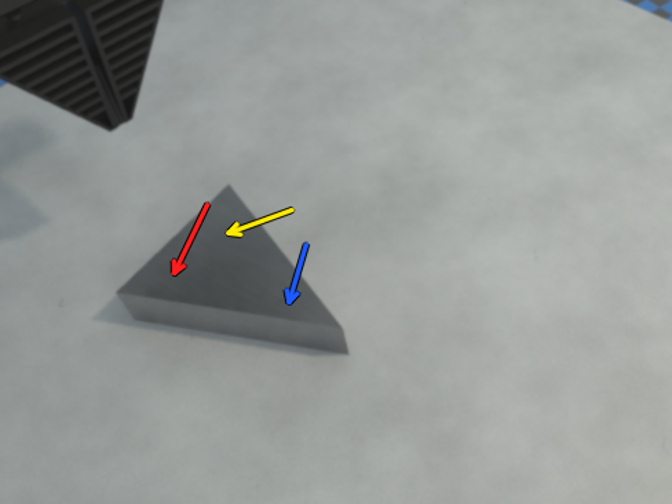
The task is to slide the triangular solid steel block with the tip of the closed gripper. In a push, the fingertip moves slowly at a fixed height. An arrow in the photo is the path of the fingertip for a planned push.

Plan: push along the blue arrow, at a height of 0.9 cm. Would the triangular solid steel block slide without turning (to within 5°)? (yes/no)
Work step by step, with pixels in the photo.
The push goes from (306, 244) to (289, 302).
In the photo, it goes mostly down.
The center of mass is at (233, 279).
The push's line passes right of the center of mass.
Pushing down, right of the center of mass, turns it clockwise.
Answer: no
